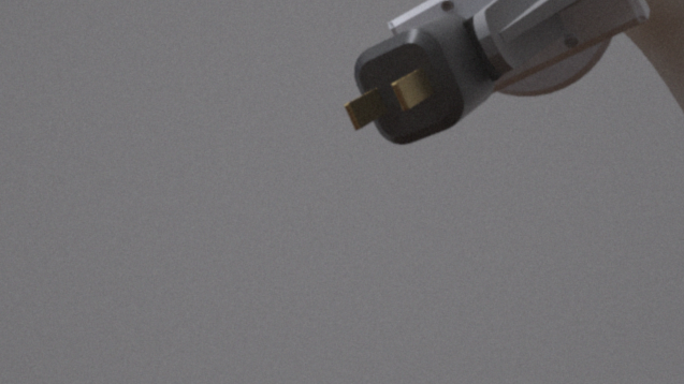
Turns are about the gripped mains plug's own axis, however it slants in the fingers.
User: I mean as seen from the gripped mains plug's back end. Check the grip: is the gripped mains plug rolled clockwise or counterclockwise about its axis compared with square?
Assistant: Counterclockwise

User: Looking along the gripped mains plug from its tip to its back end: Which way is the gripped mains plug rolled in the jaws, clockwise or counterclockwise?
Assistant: Clockwise

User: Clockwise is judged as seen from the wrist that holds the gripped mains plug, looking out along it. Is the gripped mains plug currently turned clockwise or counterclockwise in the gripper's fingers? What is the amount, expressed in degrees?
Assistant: Counterclockwise, 3 degrees

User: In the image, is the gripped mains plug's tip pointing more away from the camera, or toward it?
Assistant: Toward
